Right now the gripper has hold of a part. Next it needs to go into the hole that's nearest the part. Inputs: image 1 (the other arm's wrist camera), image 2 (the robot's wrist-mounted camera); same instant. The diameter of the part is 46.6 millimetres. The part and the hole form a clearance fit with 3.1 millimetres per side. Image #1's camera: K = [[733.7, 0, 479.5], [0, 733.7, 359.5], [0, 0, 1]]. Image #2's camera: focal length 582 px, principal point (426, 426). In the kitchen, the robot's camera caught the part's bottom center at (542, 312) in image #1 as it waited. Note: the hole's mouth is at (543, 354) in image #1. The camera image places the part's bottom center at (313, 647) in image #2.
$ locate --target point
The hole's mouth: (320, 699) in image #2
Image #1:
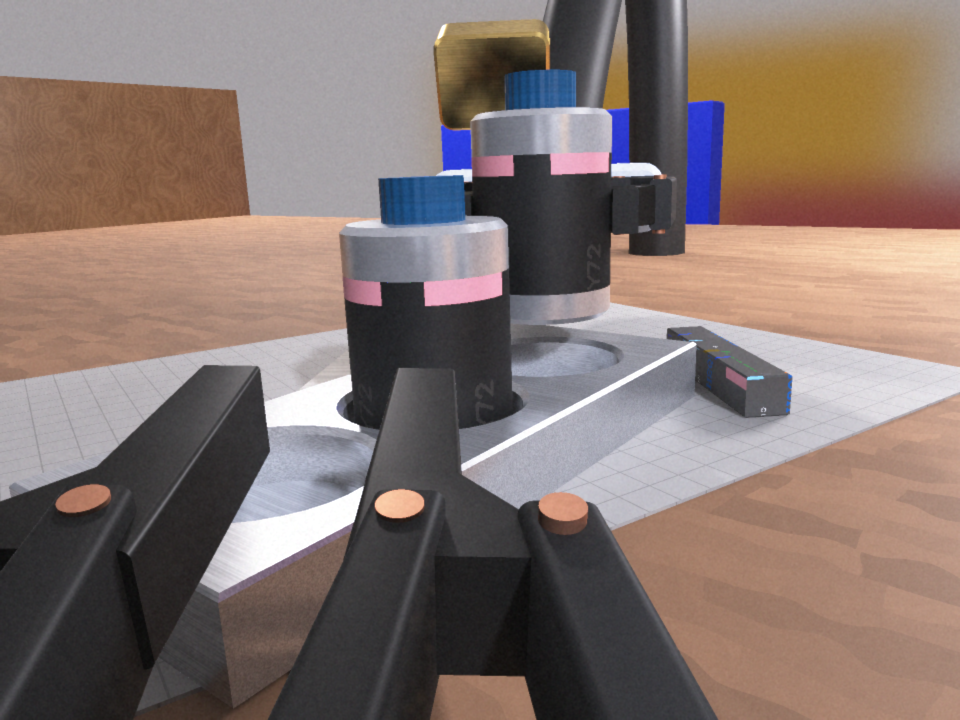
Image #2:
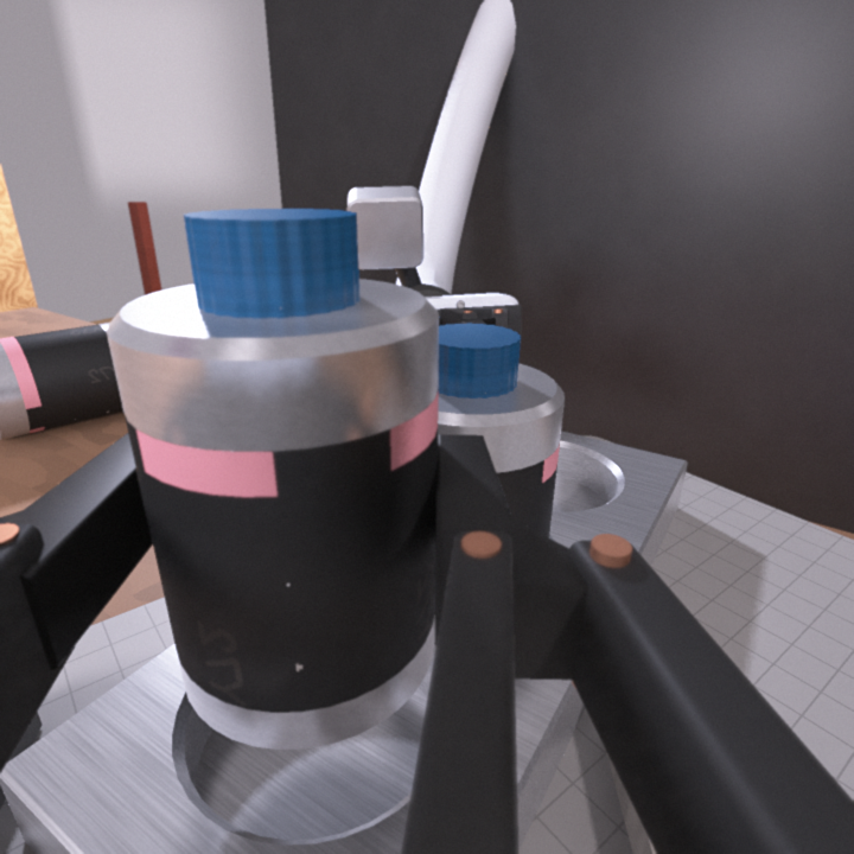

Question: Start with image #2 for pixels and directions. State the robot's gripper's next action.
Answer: It's lined up and straight, so push it straight in.
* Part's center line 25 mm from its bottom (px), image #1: (542, 240)
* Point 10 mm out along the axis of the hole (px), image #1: (542, 327)
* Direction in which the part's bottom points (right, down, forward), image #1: [0.03, 0.97, 0.25]
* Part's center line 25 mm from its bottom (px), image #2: (303, 538)
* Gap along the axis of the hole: 15.1 mm
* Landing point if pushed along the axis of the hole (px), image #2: (318, 704)
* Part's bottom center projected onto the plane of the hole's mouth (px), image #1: (543, 353)
